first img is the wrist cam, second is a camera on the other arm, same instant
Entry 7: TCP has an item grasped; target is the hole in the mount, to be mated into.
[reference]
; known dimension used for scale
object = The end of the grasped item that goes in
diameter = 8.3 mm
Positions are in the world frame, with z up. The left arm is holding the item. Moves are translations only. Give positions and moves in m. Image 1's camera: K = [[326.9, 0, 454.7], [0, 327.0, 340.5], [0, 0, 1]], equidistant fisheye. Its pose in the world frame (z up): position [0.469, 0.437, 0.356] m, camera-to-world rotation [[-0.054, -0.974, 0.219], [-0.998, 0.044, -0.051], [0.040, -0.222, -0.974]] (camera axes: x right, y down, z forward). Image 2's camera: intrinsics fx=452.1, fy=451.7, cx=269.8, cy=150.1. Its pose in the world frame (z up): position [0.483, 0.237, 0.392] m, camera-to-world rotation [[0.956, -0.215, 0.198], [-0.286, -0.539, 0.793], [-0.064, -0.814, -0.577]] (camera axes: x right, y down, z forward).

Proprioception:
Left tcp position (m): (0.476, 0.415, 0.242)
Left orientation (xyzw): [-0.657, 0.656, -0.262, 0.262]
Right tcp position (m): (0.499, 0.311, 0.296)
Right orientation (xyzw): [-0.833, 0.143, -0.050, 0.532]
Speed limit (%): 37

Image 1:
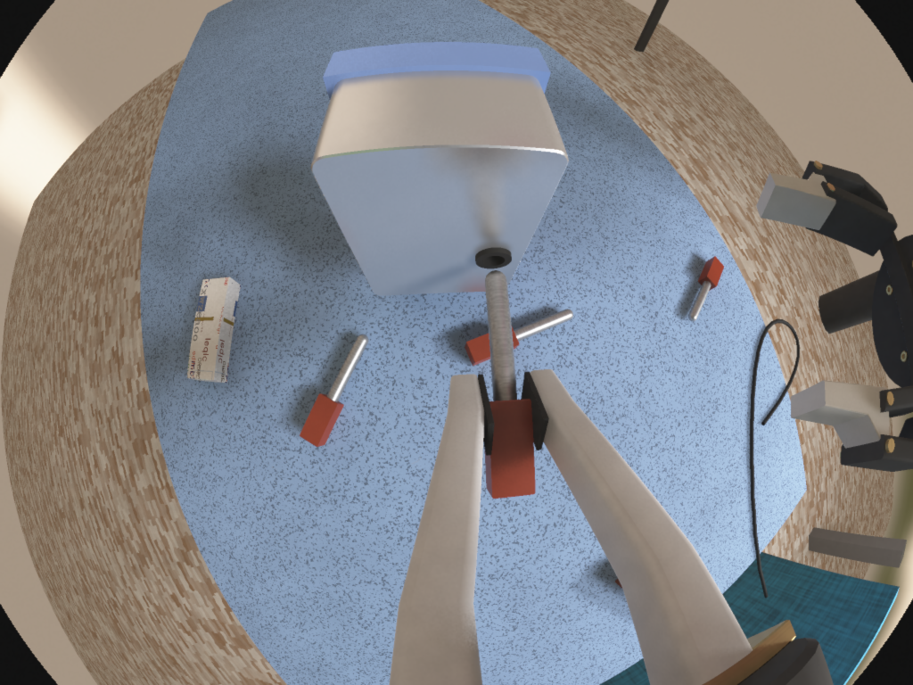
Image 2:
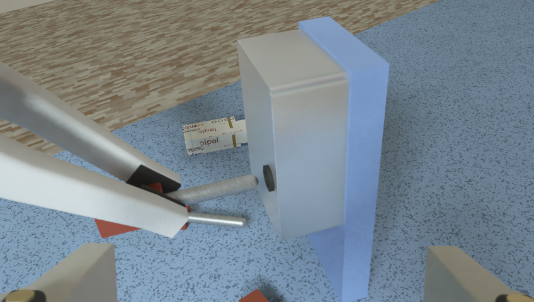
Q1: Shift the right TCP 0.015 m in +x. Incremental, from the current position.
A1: (0.015, 0.000, 0.000)
